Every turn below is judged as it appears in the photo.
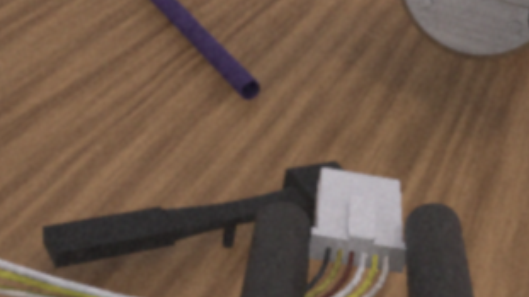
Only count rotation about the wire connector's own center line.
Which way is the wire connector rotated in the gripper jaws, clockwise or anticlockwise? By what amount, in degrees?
Clockwise, 11 degrees

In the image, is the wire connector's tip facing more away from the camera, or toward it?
Away
